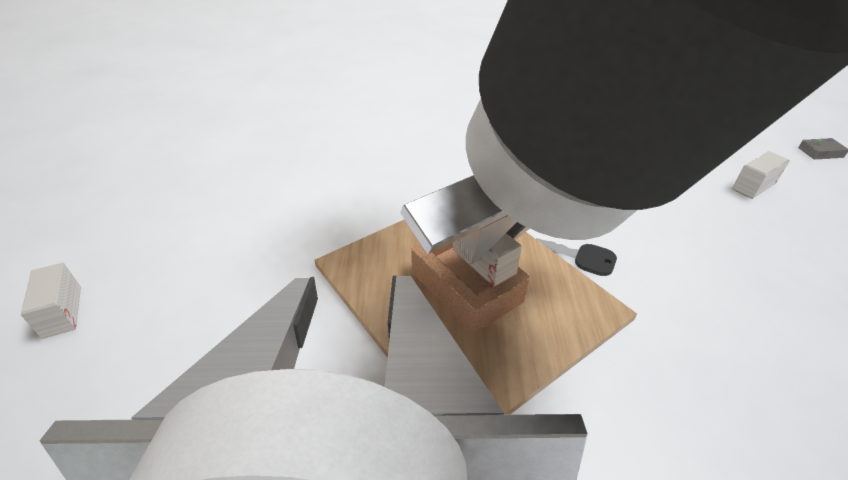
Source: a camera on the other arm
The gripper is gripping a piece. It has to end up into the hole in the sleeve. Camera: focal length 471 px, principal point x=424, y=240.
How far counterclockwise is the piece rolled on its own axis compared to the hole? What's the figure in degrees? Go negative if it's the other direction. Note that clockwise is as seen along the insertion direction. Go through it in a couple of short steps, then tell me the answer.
Across its lower end, its midline runs from x=464, y=246 to x=504, y=280
Matched to the hole, that would run from x=464, y=246 to x=504, y=280
So it's rolled about 0°
So: 0
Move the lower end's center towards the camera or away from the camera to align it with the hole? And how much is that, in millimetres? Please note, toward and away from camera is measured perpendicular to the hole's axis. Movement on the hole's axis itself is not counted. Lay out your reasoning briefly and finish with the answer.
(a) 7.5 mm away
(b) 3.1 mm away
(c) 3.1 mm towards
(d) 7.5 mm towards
Lower end at x=483, y=262, hole at x=468, y=261
Gap along the axis ≈ 3.4 mm
Pushed straight in, it lands at x=483, y=267
Its miss has a component of 4.3 px towards the camera
Scale that way ≈ 1.38 px/mm
Offset = 4.3 / 1.38 = 3.1 mm
So: b
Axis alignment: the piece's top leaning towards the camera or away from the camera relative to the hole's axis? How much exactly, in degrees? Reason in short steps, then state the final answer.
Lower end at x=483, y=262
10 mm back along its center line: x=485, y=248
If it were straight, that would be at x=485, y=248
The difference has a component of 0.0 px away from the camera
At about 1.38 px/mm, that's 0.0 / 1.38 = 0.0 mm
Its top leans asin(0.0 / 10) = 0° that way
So: 0 deg
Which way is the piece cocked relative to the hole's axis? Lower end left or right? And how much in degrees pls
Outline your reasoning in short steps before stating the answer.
Lower end at x=483, y=262
10 mm back along its center line: x=485, y=248
If it were straight, that would be at x=485, y=248
The difference has a component of 0.0 px left
At about 2.07 px/mm, that's 0.0 / 2.07 = 0.0 mm
Its top leans asin(0.0 / 10) = 0° that way
So: 0 deg
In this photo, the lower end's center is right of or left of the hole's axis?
Right
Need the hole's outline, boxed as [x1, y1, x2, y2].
[431, 235, 507, 291]
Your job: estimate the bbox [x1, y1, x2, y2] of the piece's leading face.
[455, 241, 513, 286]
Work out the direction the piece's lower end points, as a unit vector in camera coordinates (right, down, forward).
[0.00, 0.74, 0.67]
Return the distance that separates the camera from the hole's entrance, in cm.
24.3 cm
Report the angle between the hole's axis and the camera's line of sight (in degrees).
46 deg
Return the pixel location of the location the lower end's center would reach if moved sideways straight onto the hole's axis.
x=469, y=256
